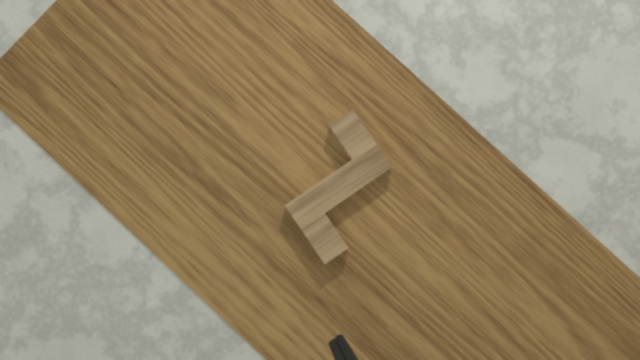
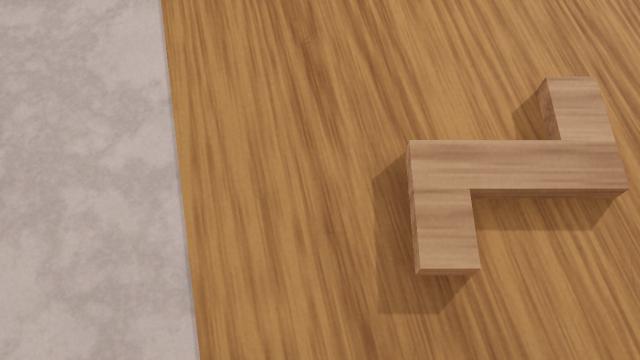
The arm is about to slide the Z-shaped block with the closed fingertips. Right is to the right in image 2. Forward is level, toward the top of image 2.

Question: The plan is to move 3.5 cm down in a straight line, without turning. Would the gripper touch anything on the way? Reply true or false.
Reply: false
